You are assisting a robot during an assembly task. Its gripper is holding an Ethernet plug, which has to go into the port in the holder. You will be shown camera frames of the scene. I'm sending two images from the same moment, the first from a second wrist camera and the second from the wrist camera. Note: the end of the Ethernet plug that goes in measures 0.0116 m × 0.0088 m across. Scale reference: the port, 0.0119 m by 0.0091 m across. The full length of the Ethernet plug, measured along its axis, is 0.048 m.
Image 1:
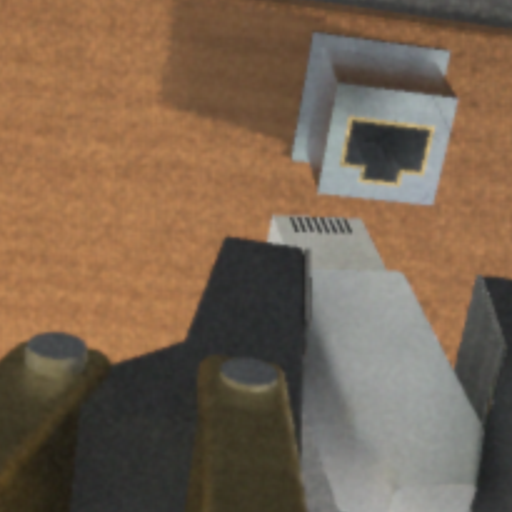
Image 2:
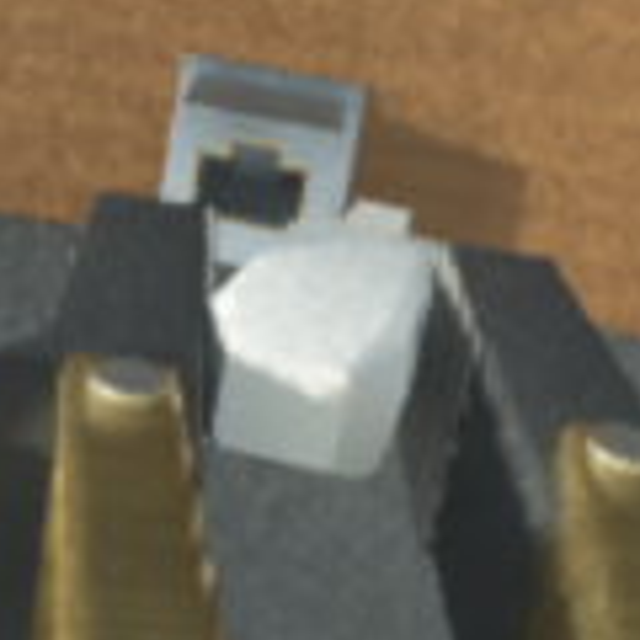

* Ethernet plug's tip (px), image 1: (312, 237)
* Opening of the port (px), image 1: (387, 146)
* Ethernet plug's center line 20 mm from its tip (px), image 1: (352, 333)
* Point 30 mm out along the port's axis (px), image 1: (428, 241)
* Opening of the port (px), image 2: (248, 192)
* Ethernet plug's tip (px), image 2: (373, 261)
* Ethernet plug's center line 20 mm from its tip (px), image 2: (342, 310)
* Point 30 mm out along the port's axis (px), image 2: (220, 281)
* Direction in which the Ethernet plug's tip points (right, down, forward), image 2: [0.18, -0.21, 0.96]
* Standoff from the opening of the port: 25.6 mm
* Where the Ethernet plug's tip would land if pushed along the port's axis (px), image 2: (376, 187)
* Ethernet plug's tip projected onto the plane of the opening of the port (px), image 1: (291, 156)
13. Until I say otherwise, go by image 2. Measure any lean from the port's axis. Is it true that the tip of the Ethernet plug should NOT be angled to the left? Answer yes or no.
no
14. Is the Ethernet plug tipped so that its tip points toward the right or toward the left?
Its tip points toward the right.
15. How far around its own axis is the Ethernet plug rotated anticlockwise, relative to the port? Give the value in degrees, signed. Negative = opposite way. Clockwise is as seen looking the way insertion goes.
0
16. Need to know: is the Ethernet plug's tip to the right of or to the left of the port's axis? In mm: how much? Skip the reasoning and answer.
13.8 mm right
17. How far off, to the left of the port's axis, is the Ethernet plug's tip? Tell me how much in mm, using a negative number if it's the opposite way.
-13.8
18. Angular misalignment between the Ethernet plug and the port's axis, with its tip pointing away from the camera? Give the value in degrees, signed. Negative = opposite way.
5
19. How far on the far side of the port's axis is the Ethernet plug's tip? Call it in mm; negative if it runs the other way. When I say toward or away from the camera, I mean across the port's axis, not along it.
-3.1
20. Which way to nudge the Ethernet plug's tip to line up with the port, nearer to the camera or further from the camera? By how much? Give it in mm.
3.1 mm further
